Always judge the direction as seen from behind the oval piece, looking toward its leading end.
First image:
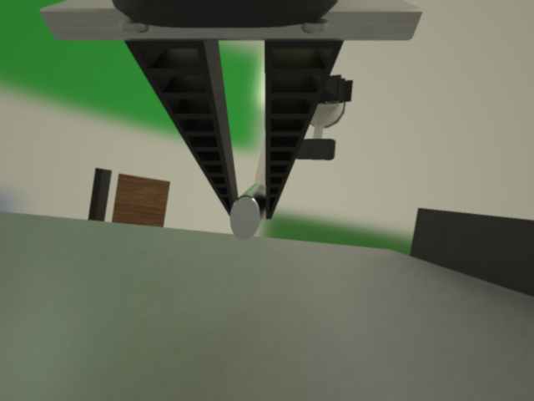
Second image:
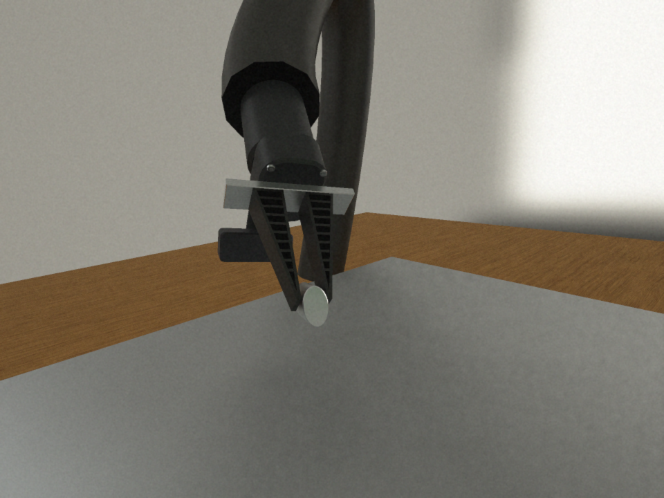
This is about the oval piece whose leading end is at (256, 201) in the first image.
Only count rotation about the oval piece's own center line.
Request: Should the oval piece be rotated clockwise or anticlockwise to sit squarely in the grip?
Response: Anticlockwise
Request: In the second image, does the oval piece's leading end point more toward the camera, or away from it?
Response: Toward
